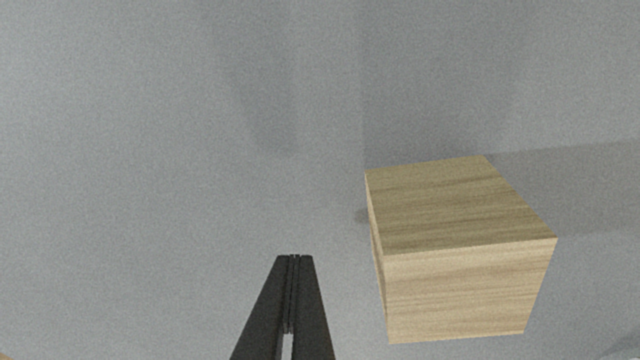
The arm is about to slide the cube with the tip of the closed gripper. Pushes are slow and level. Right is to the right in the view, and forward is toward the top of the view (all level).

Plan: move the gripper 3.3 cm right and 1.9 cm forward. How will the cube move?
It slides, and turns clockwise by about 25° (seen from above).

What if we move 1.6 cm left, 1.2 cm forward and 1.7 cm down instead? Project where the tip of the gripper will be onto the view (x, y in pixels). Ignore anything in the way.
(255, 203)
